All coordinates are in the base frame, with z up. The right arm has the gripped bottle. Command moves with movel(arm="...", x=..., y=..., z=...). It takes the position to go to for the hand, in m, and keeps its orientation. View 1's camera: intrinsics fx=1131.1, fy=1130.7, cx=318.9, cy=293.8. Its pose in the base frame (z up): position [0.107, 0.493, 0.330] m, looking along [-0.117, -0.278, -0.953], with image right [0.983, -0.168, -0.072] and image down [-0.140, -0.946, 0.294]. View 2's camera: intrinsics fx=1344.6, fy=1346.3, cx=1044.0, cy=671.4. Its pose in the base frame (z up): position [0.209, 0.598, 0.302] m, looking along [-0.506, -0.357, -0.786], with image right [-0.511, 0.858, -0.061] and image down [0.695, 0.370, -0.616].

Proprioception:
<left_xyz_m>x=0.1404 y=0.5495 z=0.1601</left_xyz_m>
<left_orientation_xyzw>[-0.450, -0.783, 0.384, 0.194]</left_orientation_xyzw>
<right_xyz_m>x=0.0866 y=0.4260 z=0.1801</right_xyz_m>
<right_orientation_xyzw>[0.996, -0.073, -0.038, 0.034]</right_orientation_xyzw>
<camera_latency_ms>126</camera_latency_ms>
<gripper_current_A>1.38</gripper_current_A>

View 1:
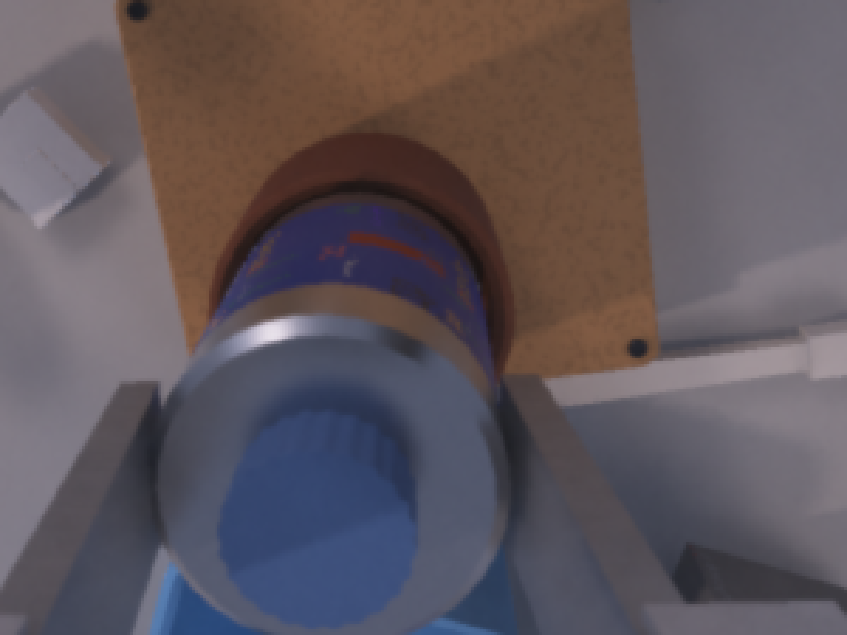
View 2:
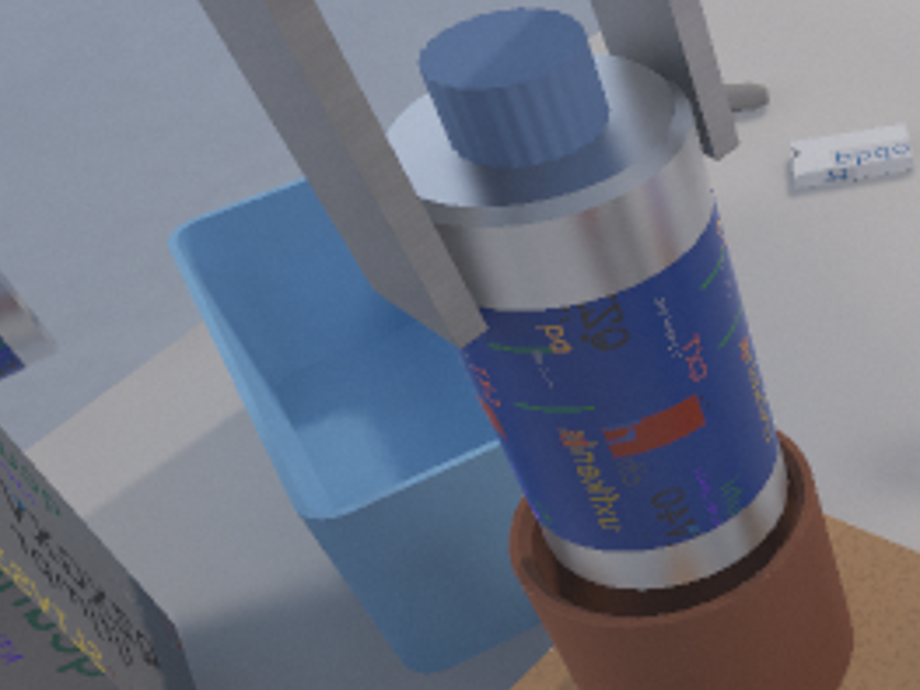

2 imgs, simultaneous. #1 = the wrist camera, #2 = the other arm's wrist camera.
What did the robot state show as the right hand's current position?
x=0.0866 y=0.4260 z=0.1801
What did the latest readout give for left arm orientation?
[-0.450, -0.783, 0.384, 0.194]
